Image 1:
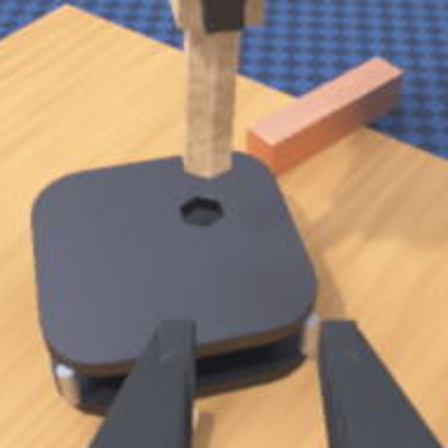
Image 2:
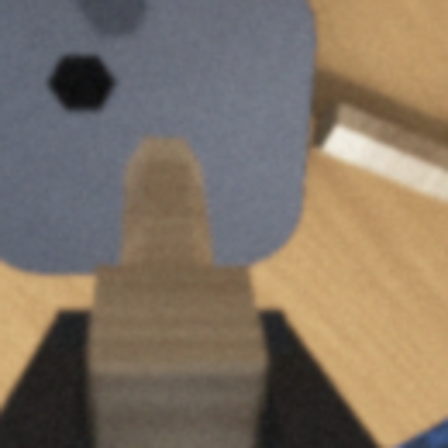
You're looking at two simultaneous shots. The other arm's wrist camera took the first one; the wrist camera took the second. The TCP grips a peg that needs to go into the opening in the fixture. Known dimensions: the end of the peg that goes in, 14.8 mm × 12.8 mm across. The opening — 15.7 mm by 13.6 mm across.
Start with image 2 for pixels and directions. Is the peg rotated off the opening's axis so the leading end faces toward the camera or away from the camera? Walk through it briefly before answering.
If it were straight, the peg would be seen about 31° from end-on
It's seen about 27° from end-on
Its rear end leans 31 - 27 = 4° toward the camera, so its leading end points away from the camera
Final answer: away
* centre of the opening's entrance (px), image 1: (202, 210)
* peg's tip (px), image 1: (206, 161)
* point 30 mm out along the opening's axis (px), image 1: (198, 140)
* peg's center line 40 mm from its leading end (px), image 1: (211, 40)
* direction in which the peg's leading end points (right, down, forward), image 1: [-0.08, 0.75, 0.65]
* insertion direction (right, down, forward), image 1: [-0.01, 0.74, 0.67]
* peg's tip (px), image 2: (163, 167)
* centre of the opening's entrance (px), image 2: (81, 83)
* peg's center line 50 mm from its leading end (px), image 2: (170, 327)
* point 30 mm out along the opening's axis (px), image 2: (73, 148)
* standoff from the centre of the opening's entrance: 36.1 mm
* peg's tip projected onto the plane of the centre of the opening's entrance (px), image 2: (159, 86)
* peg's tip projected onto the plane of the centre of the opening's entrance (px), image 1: (209, 248)
